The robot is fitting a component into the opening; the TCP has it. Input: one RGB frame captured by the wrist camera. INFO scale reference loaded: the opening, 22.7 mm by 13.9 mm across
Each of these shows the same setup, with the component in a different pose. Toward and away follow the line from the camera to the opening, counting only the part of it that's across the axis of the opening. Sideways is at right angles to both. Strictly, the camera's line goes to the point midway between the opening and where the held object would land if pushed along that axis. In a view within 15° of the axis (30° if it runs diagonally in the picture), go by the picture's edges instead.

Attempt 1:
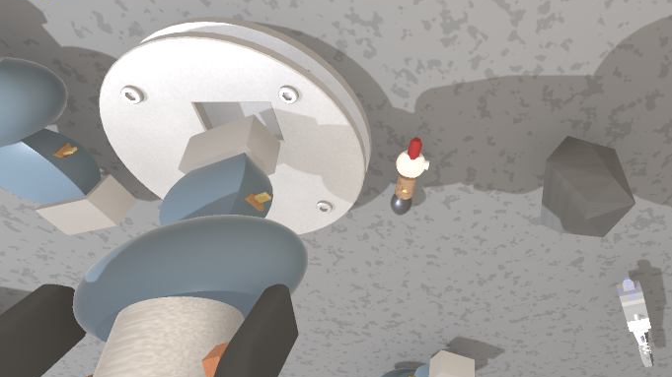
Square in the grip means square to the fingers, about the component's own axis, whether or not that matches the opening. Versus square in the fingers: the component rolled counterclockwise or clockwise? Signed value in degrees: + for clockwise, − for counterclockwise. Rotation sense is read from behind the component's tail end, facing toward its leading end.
-16.6
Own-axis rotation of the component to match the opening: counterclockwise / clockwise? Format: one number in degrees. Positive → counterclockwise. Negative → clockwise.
-17.2
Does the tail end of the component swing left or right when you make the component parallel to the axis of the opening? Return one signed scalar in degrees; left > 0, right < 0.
11.5
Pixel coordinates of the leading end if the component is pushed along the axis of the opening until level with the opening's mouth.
(242, 130)

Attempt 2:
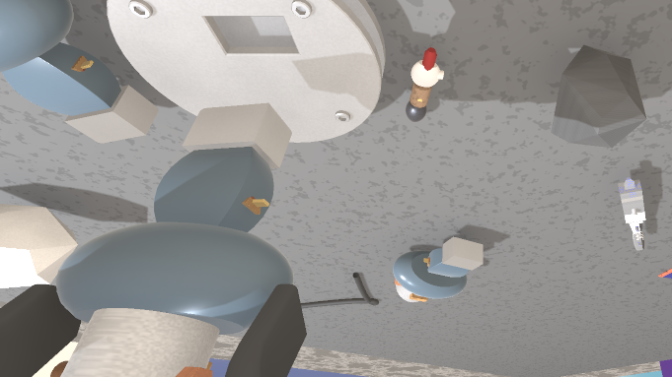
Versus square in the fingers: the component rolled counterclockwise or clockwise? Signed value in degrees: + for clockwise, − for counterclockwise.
-9.7
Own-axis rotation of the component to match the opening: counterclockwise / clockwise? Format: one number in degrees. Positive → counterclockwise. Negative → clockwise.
-9.7
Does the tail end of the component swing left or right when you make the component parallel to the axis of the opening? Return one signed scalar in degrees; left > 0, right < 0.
-2.5
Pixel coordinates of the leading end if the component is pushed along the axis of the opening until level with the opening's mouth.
(270, 61)

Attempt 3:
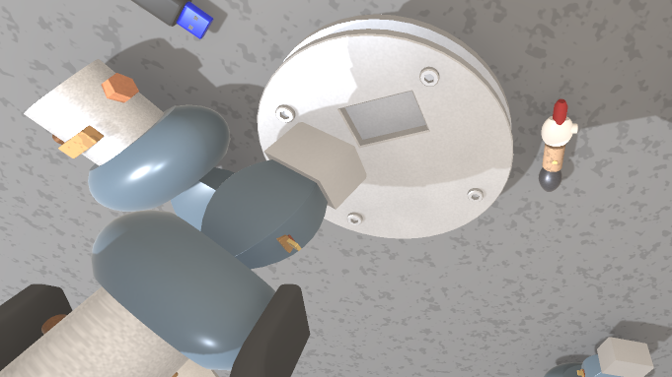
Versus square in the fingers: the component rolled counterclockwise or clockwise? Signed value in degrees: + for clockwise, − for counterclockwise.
-5.8
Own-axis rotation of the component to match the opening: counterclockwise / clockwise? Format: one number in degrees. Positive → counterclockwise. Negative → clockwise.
14.1
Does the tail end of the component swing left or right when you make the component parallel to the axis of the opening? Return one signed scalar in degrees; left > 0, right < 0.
-22.8
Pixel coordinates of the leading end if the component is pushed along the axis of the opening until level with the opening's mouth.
(343, 127)

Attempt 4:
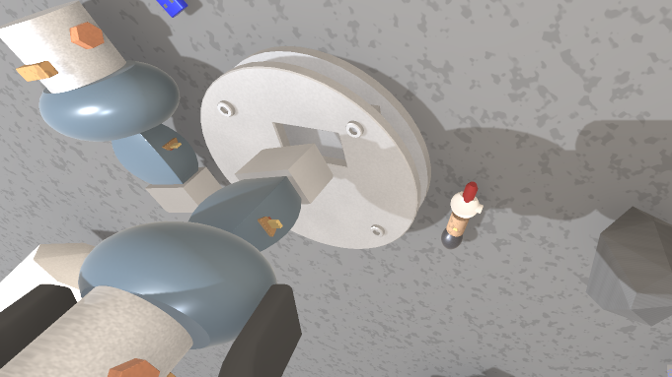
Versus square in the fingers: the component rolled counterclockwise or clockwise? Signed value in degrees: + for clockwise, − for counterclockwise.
-17.7
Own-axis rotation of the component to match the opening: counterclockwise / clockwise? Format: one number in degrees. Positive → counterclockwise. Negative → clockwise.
-18.0
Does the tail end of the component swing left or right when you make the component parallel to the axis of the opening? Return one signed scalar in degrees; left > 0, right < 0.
-2.6
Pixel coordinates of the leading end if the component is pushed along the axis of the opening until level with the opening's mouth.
(312, 147)

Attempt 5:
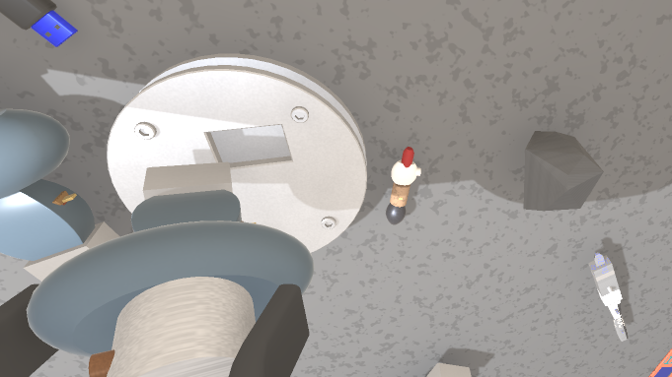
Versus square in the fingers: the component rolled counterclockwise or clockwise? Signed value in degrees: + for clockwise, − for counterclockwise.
11.3
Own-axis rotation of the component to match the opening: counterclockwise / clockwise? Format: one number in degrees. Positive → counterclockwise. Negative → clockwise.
12.1
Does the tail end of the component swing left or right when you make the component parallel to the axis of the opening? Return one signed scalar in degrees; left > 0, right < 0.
12.0
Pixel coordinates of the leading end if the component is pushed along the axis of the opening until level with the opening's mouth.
(200, 165)

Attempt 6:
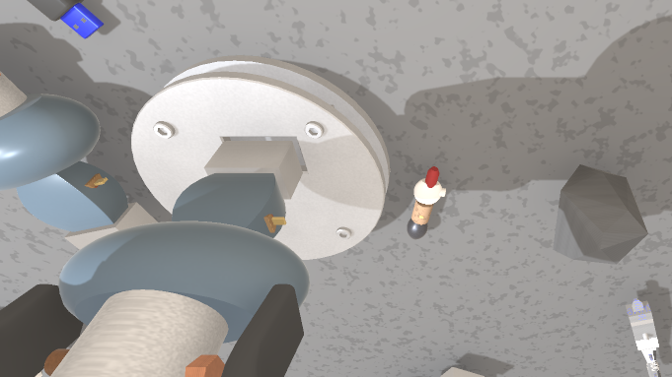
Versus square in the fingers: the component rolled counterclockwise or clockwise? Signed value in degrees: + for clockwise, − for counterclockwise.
0.0
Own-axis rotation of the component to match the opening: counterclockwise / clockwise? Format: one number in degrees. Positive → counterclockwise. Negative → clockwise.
0.0
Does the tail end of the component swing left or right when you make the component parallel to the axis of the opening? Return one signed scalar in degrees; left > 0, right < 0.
0.0
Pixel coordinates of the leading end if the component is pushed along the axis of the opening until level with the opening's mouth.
(265, 155)

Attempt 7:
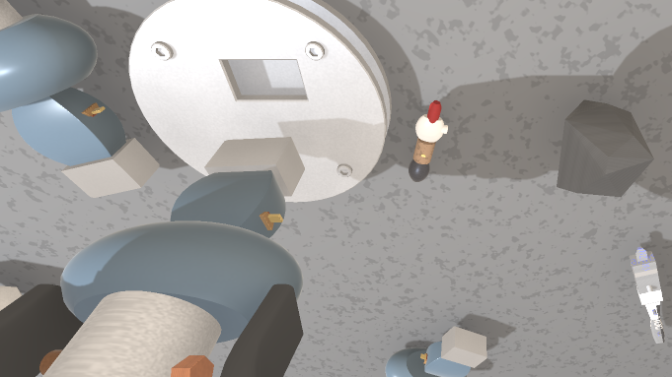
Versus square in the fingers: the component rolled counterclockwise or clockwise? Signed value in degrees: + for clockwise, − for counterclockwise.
-4.7
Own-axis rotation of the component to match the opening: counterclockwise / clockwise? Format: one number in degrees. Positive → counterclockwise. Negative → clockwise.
-4.7
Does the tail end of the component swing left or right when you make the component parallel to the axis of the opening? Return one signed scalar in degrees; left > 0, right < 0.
-0.9
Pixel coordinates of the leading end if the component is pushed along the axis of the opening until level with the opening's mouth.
(281, 129)

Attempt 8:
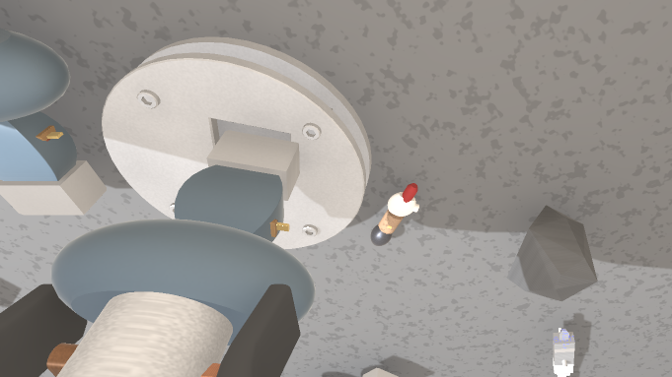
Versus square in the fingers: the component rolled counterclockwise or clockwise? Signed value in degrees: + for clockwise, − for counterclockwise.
14.1
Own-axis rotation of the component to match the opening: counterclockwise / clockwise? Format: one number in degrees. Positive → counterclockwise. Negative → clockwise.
-0.4
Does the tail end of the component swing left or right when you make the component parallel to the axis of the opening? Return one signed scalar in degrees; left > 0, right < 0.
1.1
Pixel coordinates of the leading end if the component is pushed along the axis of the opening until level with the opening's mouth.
(265, 150)
